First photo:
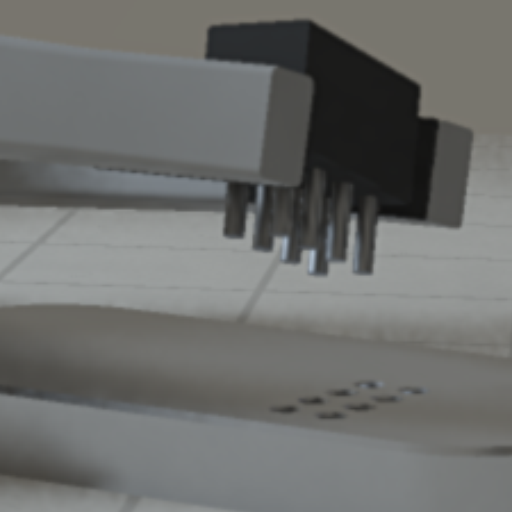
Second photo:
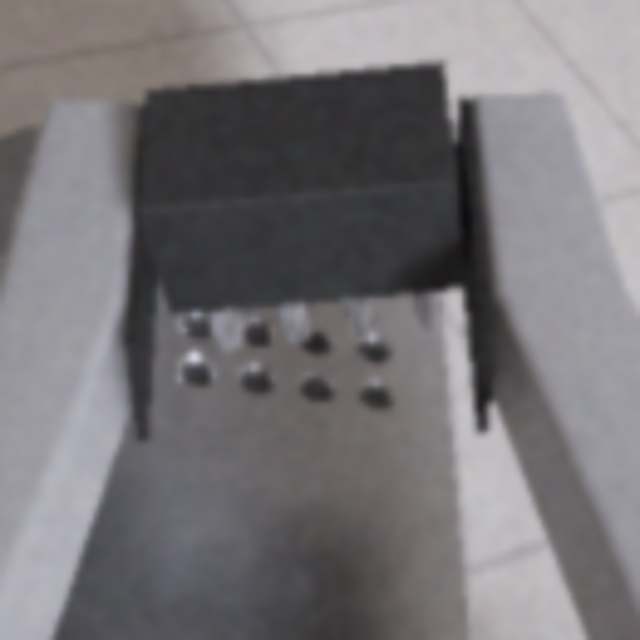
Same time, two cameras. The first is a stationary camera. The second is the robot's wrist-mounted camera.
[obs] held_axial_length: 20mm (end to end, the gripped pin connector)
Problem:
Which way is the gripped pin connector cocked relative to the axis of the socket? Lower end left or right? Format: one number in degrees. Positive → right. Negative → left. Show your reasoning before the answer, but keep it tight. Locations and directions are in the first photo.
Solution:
Lower end at (299, 255)
20 mm back along its center line: (317, 54)
If it were straight, that would be at (300, 46)
The difference has a component of 16.4 px right
At about 10.56 px/mm, that's 16.4 / 10.56 = 1.6 mm
Its top leans asin(1.6 / 20) = 5° that way, so its lower end points left
Answer: -5

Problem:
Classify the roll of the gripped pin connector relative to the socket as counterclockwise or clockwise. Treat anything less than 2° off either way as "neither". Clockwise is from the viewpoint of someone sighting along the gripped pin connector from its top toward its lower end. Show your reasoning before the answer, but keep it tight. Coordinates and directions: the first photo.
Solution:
Across its lower end, its midline runs from (268, 256) to (330, 254)
Matched to the socket, that would run from (268, 256) to (330, 254)
So it's rolled about 0°
Answer: neither

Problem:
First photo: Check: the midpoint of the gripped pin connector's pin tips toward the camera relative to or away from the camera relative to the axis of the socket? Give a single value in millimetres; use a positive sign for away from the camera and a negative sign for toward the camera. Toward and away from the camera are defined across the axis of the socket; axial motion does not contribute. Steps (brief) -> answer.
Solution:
The first photo: lower end at (299, 255), socket at (350, 399)
The second photo: lower end at (330, 302), socket at (287, 360)
Let g be the gap along the axis, d the offset away from the first photo's camera, and s the offset to the right in the first photo
s ≈ -5.0 mm
In the first photo it looks 13.8 mm out along the axis: 0.98 g + 0.2 d = 13.8
In the second photo it looks 1.8 mm across the axis (right is positive): -0.7 d - 0.72 s = 1.8
Solving: g = 13.6 mm, d = 2.6 mm
Answer: 2.6

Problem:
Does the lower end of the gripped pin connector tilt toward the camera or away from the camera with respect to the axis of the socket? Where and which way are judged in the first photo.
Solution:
toward

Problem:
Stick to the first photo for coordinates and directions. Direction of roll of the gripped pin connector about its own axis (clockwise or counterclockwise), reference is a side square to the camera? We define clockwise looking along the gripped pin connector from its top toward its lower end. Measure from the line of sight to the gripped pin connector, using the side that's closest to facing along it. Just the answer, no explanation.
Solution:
clockwise
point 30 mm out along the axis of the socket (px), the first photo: (354, 88)
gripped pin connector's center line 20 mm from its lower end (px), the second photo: (293, 133)
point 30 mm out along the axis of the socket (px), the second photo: (374, 92)
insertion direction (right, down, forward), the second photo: [-0.23, 0.76, 0.61]
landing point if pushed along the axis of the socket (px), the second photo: (292, 413)
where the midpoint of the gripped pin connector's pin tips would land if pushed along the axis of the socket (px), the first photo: (298, 393)

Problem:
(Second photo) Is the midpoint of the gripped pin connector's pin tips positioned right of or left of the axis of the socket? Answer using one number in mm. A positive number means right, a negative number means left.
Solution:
1.8

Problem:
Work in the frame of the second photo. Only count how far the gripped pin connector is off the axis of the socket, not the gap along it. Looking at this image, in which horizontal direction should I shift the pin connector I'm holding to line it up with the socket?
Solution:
To the left.
